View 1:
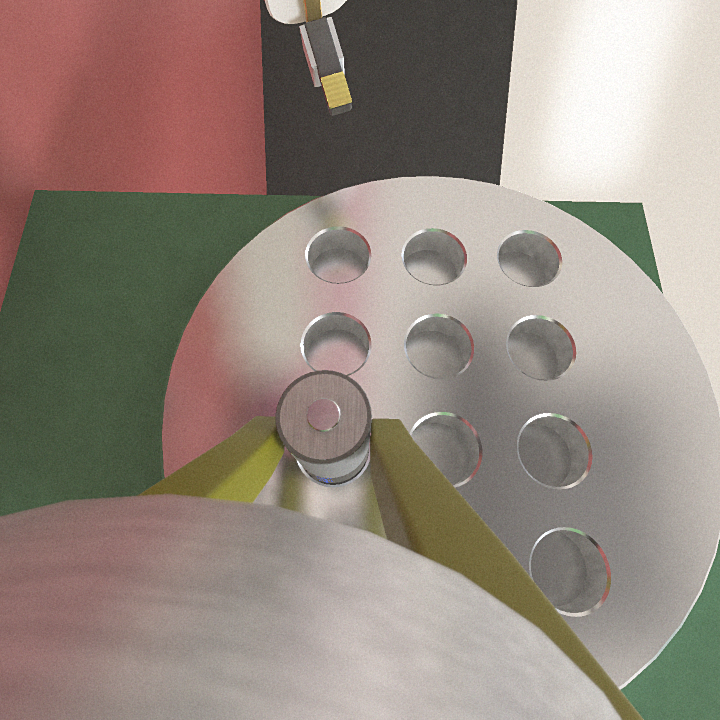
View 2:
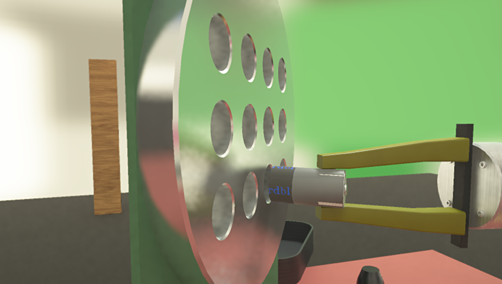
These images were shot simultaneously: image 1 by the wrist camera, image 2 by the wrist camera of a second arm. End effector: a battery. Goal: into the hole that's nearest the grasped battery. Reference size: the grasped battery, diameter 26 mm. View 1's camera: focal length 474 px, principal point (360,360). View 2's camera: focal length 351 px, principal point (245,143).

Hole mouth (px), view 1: (333,447)
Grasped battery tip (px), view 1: (333,446)
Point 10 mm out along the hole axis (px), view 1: (332,443)
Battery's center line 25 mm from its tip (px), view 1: (329,433)
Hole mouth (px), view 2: (269,183)
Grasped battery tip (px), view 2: (273,183)
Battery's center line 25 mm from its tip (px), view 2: (307,186)
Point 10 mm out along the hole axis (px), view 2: (282,184)
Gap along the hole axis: 3 mm
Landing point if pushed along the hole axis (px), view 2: (269,183)
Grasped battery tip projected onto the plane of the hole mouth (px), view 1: (333,447)

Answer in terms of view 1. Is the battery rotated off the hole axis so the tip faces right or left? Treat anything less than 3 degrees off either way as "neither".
neither

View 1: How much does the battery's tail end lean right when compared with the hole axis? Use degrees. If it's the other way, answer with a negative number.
-1

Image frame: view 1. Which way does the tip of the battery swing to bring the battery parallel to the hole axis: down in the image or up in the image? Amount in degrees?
0 degrees

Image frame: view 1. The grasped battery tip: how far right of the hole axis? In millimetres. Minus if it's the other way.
0
